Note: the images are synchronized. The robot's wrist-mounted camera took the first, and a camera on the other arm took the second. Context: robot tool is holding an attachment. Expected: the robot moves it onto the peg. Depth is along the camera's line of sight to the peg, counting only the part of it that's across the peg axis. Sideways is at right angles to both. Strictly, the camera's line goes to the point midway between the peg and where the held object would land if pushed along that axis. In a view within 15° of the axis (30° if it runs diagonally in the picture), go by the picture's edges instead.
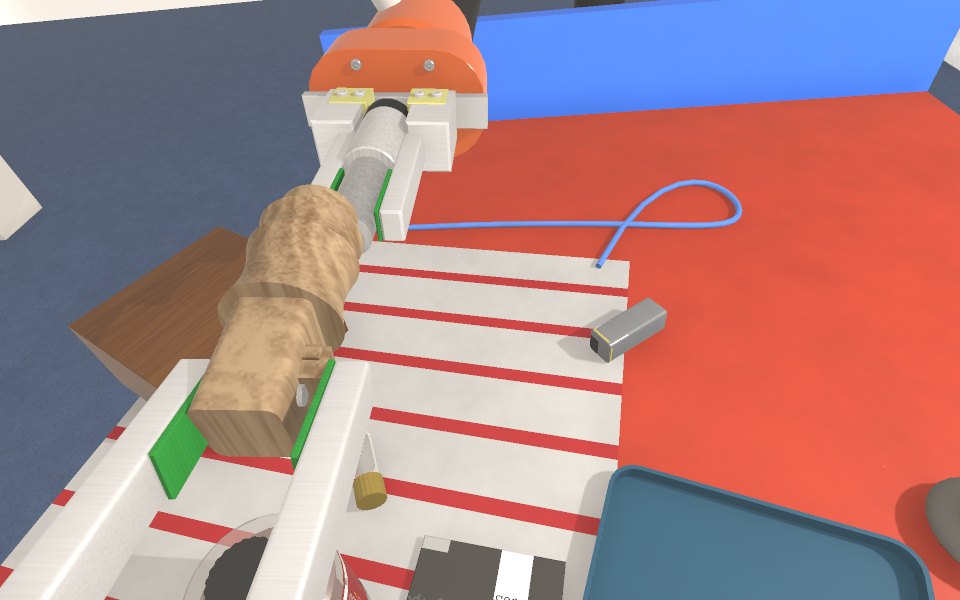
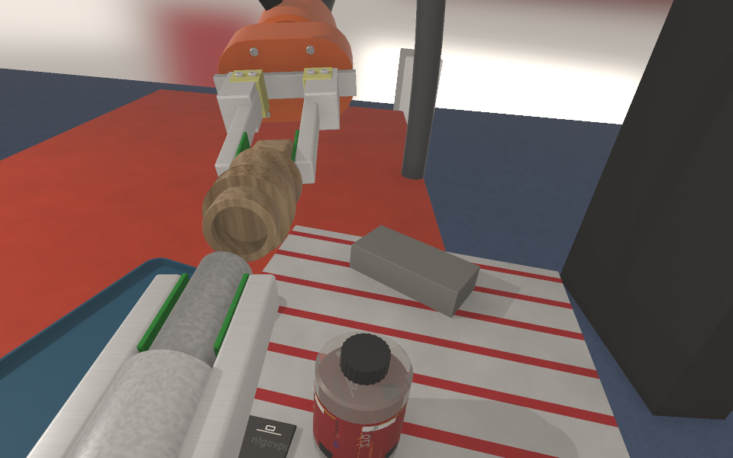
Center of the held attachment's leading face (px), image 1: (319, 215)
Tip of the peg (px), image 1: (345, 239)
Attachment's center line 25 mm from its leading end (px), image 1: (300, 271)
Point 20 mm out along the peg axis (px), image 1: (329, 278)
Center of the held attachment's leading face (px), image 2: (239, 231)
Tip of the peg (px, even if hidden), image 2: (227, 269)
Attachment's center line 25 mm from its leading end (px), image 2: (255, 201)
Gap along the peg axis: 4.1 mm
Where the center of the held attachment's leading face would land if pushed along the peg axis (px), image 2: (235, 238)
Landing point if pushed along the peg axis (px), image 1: (323, 208)
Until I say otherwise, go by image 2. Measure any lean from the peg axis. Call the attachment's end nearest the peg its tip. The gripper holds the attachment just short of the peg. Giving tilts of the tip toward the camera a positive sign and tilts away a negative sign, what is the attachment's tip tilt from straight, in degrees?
+5°
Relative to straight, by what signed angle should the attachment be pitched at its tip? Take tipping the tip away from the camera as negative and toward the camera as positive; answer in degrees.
-5°
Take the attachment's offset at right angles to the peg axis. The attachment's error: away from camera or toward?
Toward the camera.
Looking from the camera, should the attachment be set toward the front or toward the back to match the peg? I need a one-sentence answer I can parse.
It should be set toward the back.
